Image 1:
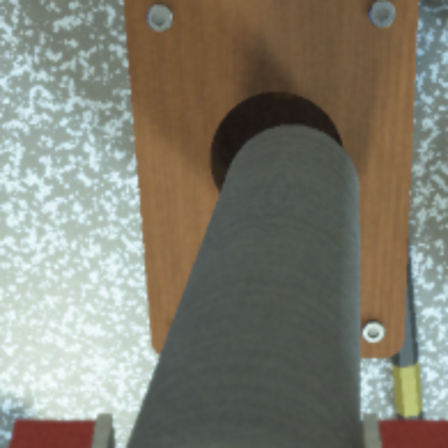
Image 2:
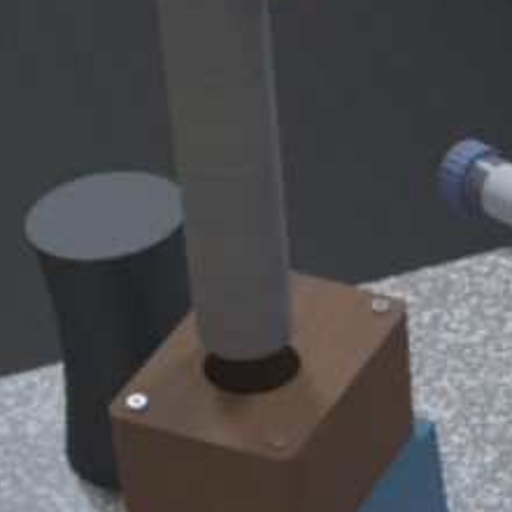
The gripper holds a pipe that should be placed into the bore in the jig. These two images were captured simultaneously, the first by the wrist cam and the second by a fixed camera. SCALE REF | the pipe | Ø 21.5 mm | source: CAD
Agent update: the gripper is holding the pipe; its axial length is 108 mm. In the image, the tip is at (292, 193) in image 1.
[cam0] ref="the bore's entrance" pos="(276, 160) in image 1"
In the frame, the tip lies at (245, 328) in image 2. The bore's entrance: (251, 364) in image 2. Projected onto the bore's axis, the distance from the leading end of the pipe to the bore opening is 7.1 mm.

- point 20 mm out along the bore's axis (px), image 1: (273, 199)
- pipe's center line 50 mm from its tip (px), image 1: (272, 305)
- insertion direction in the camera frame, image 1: [0.03, -0.53, 0.85]
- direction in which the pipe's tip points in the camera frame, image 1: [0.07, -0.50, 0.86]
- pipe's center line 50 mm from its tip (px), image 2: (226, 142)
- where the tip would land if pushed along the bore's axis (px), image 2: (248, 354)
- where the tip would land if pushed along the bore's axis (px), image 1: (292, 180)
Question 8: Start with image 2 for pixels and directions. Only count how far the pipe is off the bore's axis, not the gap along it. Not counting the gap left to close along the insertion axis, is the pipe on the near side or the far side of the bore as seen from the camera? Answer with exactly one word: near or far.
far
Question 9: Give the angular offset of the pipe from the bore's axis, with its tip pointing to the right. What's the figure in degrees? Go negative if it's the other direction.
-1
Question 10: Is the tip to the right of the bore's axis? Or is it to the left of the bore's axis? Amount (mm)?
left, 0.5 mm
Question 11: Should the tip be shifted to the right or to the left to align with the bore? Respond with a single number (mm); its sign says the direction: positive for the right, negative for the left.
0.5
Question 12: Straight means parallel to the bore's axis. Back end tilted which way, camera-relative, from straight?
Toward the camera.
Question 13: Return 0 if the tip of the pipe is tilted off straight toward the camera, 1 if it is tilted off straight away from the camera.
1
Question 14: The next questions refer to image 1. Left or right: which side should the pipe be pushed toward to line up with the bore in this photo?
left
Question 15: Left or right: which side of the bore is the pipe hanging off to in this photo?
right
